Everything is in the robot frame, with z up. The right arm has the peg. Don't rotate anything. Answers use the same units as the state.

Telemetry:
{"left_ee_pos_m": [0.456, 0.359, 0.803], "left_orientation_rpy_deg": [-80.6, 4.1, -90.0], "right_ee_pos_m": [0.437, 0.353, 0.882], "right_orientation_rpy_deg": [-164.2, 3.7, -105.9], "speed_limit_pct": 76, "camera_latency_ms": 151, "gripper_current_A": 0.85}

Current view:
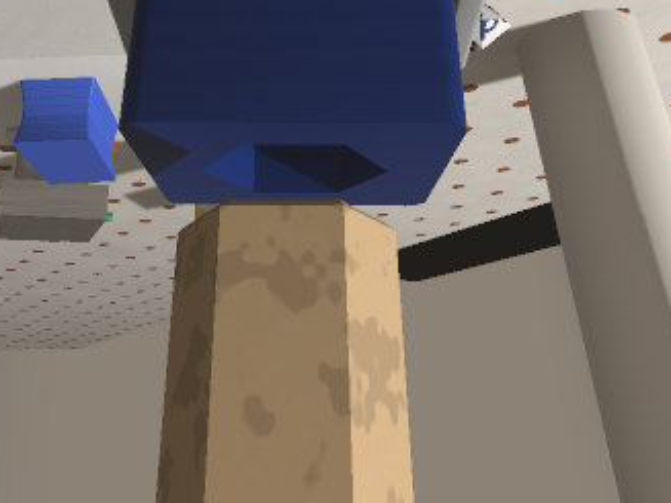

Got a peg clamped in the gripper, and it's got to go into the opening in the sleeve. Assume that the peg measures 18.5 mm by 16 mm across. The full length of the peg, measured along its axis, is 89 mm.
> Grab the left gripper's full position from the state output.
[0.456, 0.359, 0.803]
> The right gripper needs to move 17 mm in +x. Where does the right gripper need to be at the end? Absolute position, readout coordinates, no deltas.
[0.454, 0.353, 0.882]
